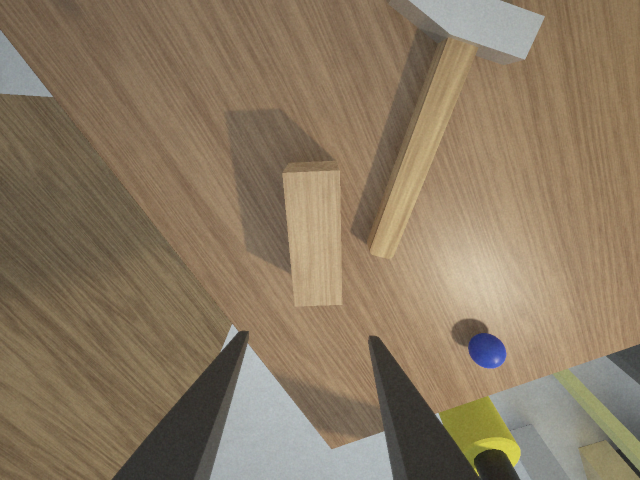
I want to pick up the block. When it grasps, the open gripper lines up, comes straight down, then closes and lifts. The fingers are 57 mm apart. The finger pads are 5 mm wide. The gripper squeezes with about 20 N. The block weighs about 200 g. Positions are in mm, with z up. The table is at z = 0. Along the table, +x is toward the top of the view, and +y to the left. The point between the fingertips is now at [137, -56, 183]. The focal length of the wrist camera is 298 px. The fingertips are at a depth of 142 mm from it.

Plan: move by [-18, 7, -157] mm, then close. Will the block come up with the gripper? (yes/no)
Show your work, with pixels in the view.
Open fingertips: [277, 240] and [335, 243]
Their height above the table: 26 mm
Way in: a finger hits the block at [337, 253].
Answer: no

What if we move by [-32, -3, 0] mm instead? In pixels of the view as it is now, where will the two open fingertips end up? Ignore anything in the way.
[260, 383] and [370, 386]

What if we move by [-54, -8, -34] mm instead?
[280, 365] and [367, 368]

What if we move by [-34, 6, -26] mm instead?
[254, 350] and [348, 353]

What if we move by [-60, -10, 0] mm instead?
[277, 420] and [380, 423]

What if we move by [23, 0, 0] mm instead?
[244, 291] and [371, 297]

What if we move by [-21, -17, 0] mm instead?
[286, 367] and [399, 371]

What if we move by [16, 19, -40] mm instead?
[227, 265] and [326, 269]

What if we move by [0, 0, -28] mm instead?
[259, 299] and [360, 303]
